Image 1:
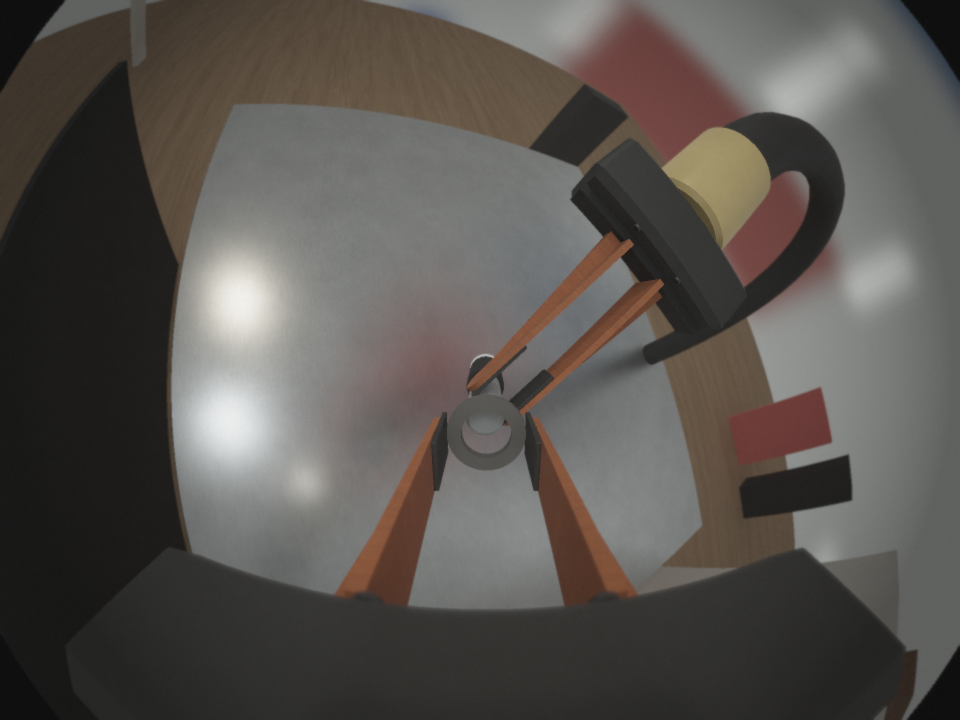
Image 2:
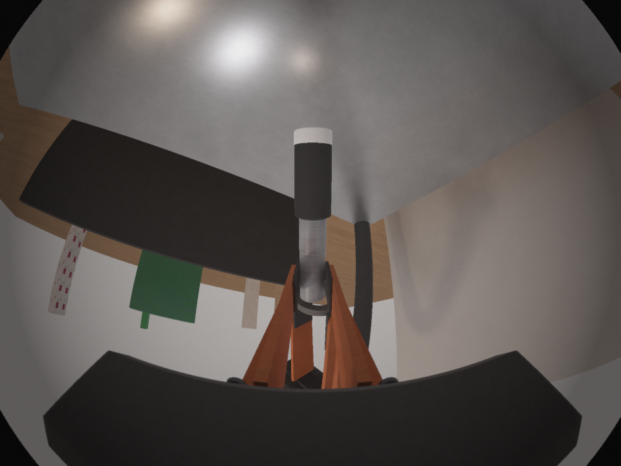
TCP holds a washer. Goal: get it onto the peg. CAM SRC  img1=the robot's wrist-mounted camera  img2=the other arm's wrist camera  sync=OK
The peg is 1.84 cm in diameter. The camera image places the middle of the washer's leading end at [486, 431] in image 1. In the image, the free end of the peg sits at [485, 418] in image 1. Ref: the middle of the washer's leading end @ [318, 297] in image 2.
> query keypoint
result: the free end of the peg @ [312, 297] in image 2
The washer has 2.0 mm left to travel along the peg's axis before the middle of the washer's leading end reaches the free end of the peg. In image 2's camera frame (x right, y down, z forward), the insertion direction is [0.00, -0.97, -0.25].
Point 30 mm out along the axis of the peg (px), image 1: [484, 444]
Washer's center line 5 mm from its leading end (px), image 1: [486, 435]
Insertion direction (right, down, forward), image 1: [0.01, -0.18, 0.98]
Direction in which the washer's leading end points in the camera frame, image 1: [0.03, -0.16, 0.99]
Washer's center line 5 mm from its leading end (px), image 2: [318, 302]
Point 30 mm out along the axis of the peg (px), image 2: [312, 328]
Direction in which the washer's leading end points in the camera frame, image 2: [0.04, -0.97, -0.25]
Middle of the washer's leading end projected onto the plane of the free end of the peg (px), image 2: [318, 295]
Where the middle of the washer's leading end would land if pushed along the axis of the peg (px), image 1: [486, 429]
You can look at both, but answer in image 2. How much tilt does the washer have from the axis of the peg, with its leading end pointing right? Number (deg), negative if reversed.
2
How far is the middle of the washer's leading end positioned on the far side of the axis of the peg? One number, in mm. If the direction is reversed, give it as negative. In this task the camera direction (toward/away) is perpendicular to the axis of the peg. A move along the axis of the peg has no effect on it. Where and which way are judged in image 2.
3.5
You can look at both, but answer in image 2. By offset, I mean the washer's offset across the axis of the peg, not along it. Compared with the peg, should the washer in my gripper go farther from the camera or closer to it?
It should go closer to the camera.
